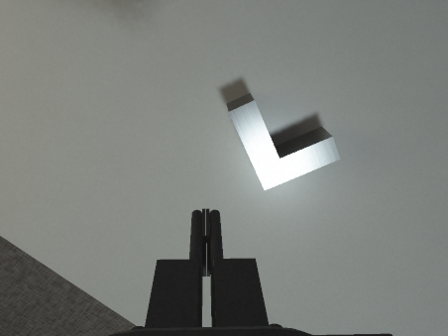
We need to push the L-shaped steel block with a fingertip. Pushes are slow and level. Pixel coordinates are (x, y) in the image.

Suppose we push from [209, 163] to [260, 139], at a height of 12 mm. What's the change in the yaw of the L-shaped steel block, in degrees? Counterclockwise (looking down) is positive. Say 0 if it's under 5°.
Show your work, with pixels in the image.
In the image, it goes mostly right.
The center of mass is at [275, 146].
The push's line passes above the center of mass.
Pushing right, above the center of mass, turns it clockwise.
Answer: -18
